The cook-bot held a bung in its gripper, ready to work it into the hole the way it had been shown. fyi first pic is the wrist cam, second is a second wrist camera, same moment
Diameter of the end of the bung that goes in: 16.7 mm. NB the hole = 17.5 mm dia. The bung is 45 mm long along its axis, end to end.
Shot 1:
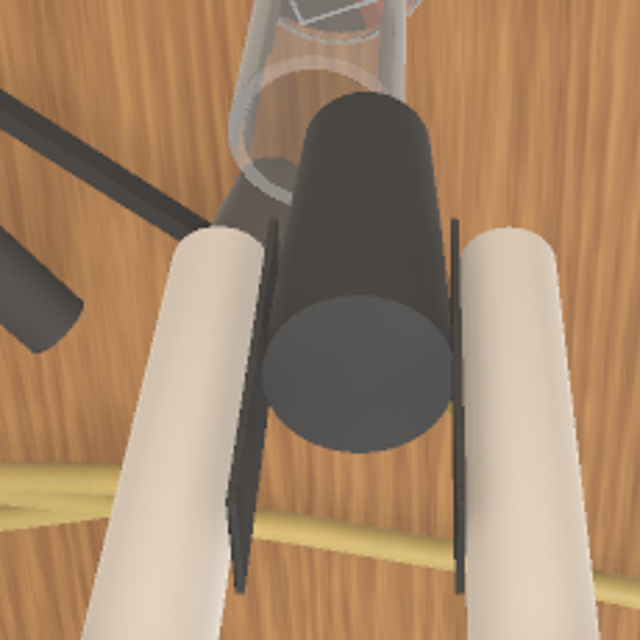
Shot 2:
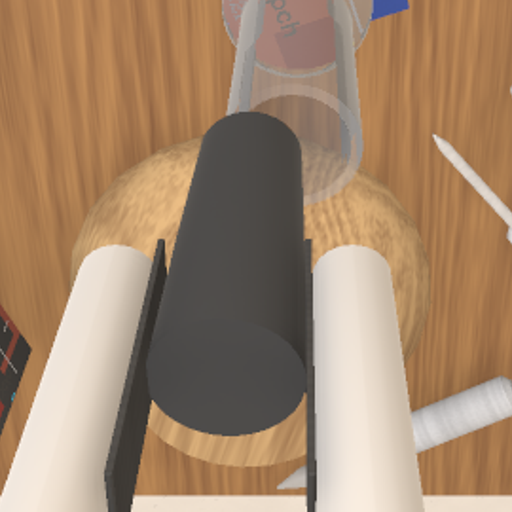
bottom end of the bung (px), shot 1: (367, 149)
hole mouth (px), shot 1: (316, 134)
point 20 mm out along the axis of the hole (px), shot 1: (306, 227)
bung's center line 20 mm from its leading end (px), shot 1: (364, 236)
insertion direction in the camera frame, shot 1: [-0.01, -0.52, 0.85]
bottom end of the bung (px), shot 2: (250, 155)
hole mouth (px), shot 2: (292, 147)
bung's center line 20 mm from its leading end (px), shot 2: (241, 239)
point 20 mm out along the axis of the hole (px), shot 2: (290, 222)
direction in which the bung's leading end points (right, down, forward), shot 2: [0.02, -0.52, 0.85]
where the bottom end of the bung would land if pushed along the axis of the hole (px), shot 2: (251, 145)
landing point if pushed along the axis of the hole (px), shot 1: (367, 136)

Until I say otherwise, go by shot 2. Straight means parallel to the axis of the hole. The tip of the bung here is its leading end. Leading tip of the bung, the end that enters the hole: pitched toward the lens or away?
Toward the lens

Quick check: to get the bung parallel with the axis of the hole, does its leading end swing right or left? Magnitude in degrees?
0°

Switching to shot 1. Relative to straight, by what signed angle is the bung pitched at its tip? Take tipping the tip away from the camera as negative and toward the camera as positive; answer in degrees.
-3°

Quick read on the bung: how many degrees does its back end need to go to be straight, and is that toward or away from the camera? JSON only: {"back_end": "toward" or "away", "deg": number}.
{"back_end": "away", "deg": 3}
